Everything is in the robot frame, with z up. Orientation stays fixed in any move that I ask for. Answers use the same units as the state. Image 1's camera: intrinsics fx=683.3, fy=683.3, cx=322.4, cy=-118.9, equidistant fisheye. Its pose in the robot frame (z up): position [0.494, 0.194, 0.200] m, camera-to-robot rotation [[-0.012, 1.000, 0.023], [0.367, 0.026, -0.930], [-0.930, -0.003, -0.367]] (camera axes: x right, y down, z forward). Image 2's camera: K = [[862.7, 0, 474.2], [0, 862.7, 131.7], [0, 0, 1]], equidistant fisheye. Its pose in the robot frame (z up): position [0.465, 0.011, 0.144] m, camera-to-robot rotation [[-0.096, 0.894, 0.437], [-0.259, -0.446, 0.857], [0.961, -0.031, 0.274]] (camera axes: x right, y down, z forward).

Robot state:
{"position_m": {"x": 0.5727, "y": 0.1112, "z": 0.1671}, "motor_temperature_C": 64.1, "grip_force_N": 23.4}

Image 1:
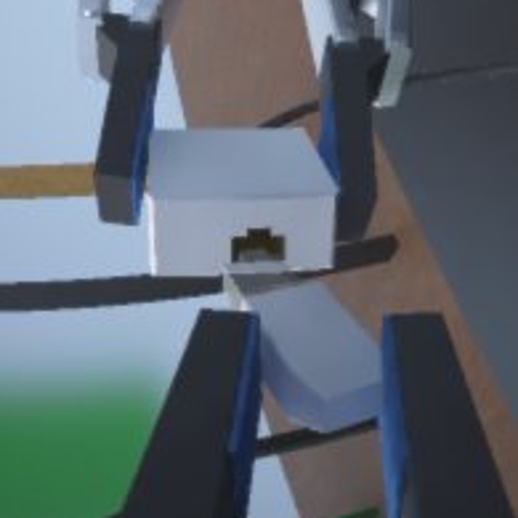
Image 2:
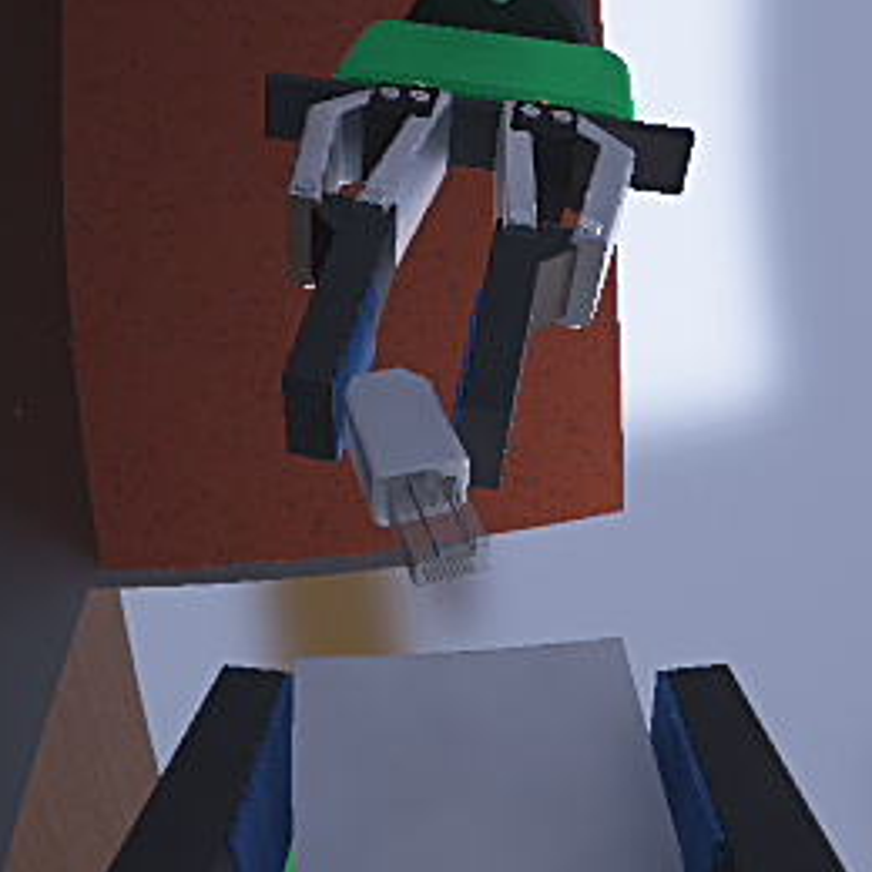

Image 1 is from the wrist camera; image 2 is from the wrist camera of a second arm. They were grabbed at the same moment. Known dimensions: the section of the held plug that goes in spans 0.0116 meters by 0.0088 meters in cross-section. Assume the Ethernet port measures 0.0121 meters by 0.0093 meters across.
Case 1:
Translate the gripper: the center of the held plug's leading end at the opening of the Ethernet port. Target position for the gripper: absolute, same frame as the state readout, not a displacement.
{"x": 0.5791, "y": 0.0936, "z": 0.1603}
